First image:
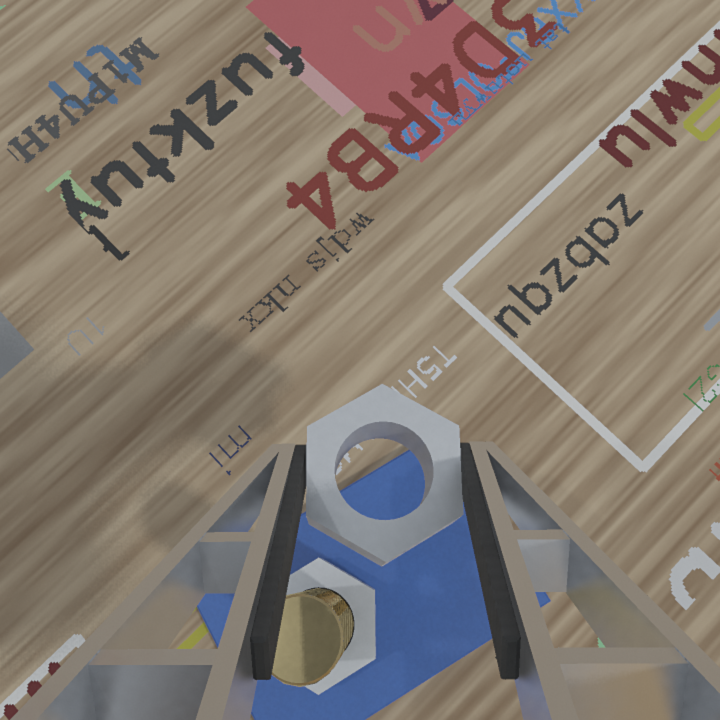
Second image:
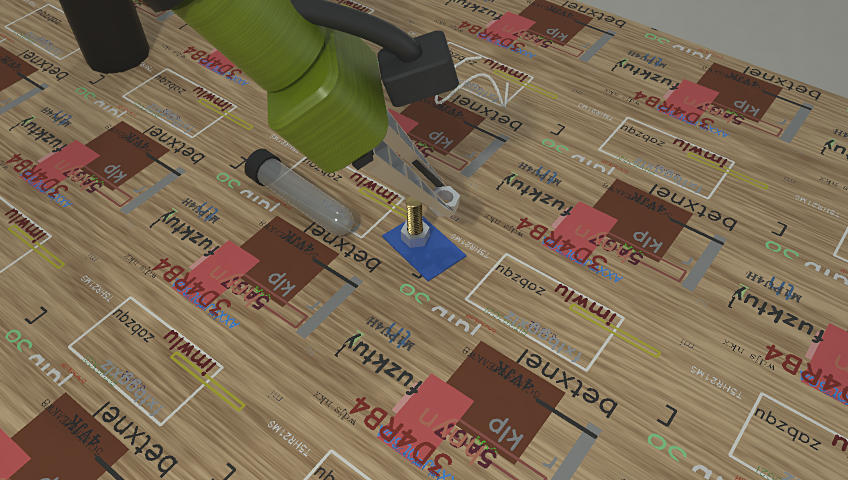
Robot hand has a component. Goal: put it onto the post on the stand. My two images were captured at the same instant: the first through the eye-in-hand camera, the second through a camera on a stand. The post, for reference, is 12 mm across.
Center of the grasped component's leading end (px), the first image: (380, 482)
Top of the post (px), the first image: (299, 639)
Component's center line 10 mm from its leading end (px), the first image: (384, 470)
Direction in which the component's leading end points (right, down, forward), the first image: [-0.03, 0.31, 0.95]
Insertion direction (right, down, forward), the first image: [0.03, 0.26, 0.96]
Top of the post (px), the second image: (413, 200)
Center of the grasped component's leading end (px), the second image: (443, 206)
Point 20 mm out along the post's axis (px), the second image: (413, 181)
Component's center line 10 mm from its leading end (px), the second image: (444, 196)
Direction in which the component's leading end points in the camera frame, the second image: [-0.03, 0.62, 0.79]
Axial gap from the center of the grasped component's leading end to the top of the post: 2.3 mm
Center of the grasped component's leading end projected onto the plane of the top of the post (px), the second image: (443, 208)
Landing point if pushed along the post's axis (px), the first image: (380, 484)
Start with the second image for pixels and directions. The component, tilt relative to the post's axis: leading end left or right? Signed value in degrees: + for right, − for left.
-3
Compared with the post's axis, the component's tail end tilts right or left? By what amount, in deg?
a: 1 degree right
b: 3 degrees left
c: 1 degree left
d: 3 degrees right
d
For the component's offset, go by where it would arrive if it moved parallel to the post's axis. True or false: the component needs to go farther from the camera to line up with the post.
True
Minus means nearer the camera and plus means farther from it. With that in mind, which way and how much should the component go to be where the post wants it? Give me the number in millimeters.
+8.0 mm
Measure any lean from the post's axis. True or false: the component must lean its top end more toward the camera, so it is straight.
False
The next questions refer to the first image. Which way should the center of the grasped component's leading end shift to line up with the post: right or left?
Left
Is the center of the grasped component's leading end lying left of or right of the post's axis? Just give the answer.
Right
